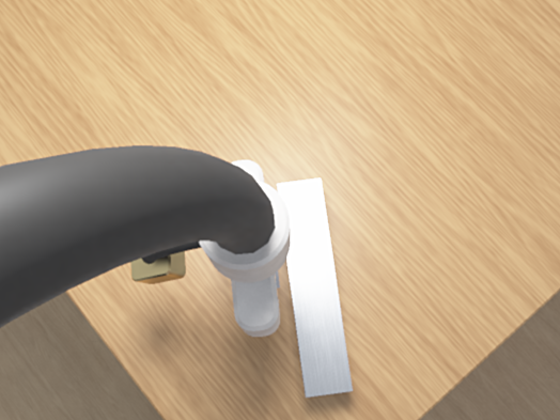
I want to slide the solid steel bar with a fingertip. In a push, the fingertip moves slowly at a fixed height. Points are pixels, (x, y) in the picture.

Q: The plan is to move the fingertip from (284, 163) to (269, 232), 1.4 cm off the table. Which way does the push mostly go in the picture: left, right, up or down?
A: down

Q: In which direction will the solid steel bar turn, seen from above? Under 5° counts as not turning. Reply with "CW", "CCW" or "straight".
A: CCW
